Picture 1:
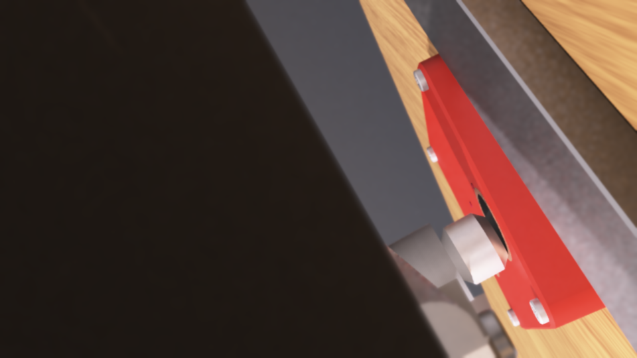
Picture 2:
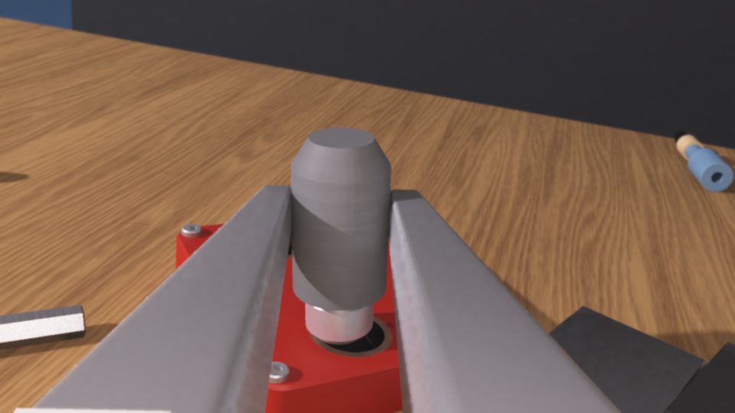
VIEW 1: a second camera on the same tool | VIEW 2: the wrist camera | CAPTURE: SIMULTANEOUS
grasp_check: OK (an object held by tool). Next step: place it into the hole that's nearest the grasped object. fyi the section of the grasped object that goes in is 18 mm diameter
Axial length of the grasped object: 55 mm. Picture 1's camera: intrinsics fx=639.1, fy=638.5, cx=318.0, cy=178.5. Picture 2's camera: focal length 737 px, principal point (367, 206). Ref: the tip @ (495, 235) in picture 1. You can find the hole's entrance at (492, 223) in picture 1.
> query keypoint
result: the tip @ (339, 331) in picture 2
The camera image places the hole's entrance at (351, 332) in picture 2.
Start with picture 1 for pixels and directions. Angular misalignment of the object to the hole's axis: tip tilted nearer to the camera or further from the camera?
Nearer
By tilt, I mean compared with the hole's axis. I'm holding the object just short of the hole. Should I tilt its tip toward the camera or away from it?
Away from the camera.
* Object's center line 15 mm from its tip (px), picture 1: (448, 262)
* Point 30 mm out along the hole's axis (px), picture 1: (394, 267)
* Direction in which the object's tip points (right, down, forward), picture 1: [0.86, -0.50, -0.11]
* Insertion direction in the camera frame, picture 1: [0.90, -0.42, -0.10]
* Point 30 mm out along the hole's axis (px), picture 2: (363, 233)
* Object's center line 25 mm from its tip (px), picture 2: (340, 248)
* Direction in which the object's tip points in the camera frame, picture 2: [-0.03, 0.92, 0.40]
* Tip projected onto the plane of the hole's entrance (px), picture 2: (338, 333)
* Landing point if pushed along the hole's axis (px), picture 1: (498, 235)
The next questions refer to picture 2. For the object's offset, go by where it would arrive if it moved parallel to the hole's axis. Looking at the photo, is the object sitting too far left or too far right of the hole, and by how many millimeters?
Too far left, 3 mm
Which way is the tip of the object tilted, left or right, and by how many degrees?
Right, 5 degrees
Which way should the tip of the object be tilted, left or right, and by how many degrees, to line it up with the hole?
Left, 5 degrees
